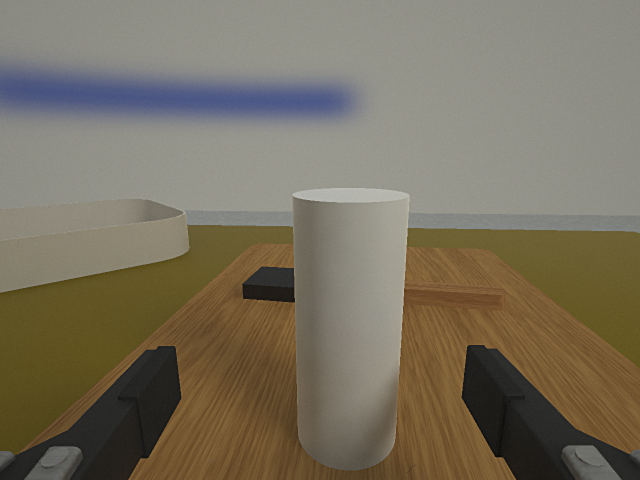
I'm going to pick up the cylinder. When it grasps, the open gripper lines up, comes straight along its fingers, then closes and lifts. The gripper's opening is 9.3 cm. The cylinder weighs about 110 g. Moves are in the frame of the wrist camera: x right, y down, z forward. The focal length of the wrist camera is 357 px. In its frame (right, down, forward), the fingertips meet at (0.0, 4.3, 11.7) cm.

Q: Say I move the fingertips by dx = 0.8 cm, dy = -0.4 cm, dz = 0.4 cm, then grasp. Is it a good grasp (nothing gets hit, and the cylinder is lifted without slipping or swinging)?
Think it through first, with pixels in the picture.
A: Open fingertips: (207, 357) and (481, 356)
Their height above the table: 4.3 cm
Way in: clear.
The fingers overlap it by 0.4 cm from their tips.
They meet a corner or a slope.
That's too steep for friction to hold.
Answer: No.

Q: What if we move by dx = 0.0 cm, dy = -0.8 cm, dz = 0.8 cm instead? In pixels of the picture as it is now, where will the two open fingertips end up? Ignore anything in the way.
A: (186, 341) and (454, 340)

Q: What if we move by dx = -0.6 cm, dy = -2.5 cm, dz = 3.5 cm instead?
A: (197, 282) and (415, 281)

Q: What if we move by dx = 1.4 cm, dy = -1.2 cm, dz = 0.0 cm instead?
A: (222, 335) and (507, 334)
